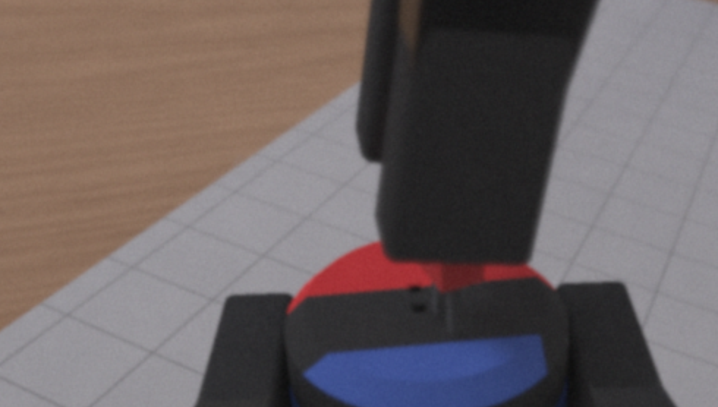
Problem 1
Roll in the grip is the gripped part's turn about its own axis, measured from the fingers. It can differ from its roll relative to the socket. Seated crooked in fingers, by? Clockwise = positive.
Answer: -15°
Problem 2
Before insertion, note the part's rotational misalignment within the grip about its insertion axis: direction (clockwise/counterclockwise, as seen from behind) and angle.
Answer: Counterclockwise, 15°
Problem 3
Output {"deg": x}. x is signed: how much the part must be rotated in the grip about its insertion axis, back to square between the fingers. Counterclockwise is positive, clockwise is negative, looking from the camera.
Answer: {"deg": -15}
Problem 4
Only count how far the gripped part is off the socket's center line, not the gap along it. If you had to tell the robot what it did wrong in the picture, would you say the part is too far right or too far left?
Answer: I'd say it's too far right.
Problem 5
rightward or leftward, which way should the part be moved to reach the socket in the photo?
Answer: leftward
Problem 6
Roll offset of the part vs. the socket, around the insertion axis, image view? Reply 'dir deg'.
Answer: ccw 18
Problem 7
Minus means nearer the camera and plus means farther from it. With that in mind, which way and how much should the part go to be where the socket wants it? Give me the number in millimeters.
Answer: +5.0 mm
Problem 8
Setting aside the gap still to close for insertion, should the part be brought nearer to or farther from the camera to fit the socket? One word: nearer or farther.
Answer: farther
